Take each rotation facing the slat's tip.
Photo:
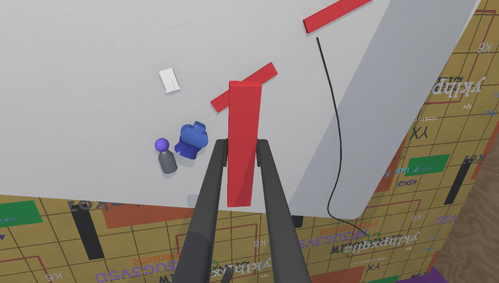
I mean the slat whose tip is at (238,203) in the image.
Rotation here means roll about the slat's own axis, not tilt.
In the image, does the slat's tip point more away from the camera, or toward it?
away
